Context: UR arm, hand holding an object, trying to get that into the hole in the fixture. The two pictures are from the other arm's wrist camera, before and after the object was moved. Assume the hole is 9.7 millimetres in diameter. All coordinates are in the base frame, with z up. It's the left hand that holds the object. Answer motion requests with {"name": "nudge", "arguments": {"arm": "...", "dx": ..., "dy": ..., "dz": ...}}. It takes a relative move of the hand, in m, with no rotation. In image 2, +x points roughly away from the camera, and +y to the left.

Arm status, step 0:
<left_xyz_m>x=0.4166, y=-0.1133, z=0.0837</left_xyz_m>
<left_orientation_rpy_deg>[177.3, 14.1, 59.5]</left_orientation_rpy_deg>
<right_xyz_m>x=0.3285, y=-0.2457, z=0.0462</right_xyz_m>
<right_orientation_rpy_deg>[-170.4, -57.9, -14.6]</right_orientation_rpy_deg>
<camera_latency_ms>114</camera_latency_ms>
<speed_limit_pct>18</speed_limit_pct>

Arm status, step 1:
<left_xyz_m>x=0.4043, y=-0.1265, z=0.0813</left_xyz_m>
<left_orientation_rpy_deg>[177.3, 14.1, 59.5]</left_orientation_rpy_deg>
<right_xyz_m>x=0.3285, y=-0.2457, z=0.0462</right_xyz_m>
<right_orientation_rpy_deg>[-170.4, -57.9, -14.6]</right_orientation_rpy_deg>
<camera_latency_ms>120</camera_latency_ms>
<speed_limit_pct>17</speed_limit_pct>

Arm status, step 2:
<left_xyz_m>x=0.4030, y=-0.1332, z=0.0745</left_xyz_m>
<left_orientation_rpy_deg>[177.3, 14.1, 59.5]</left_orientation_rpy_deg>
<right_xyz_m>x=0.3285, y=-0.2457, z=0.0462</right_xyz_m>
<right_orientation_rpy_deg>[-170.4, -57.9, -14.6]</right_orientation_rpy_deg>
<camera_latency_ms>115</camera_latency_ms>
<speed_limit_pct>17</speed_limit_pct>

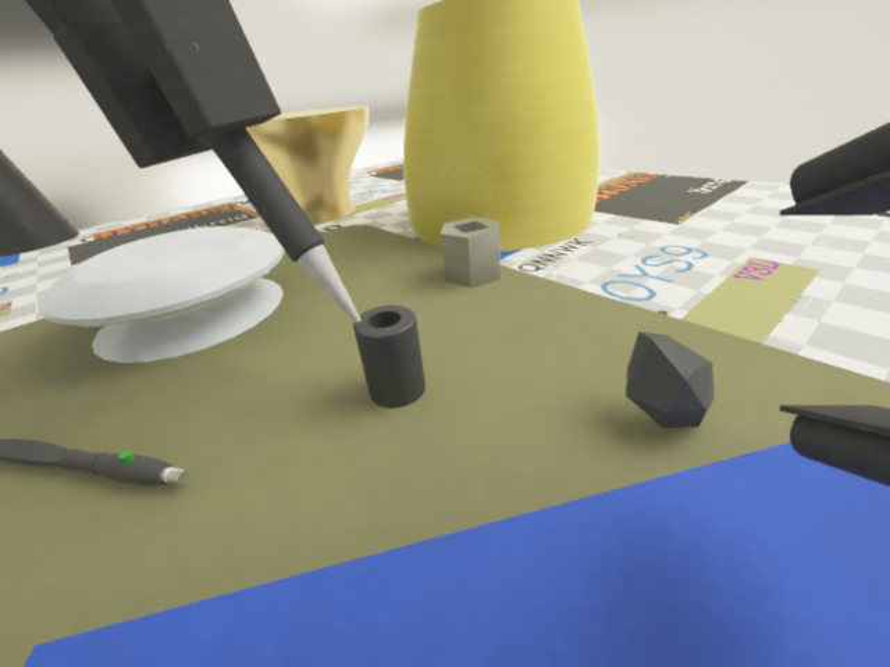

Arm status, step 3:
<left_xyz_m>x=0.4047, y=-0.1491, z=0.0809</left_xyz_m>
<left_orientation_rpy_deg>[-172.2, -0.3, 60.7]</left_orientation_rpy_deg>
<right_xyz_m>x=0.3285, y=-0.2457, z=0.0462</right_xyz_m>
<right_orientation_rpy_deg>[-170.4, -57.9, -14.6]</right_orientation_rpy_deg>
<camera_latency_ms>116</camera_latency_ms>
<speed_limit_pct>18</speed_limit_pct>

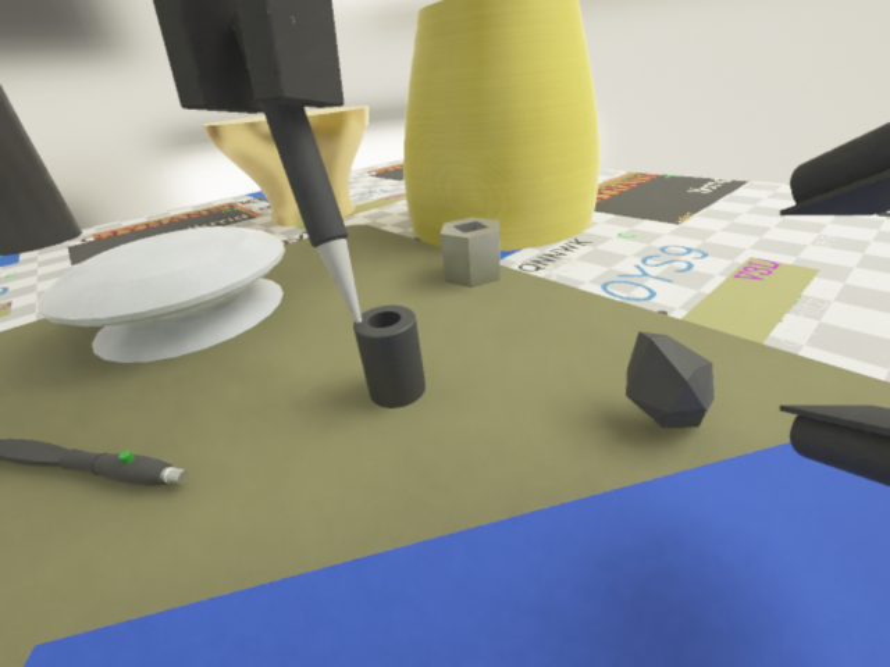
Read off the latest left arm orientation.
[-172.2, -0.3, 60.7]
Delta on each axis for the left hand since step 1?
x=0.0004, y=-0.0226, z=-0.0004
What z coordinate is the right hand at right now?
0.0462 m
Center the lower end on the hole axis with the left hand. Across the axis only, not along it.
{"name": "nudge", "arguments": {"arm": "left", "dx": 0.0006, "dy": -0.0072, "dz": 0.0000}}
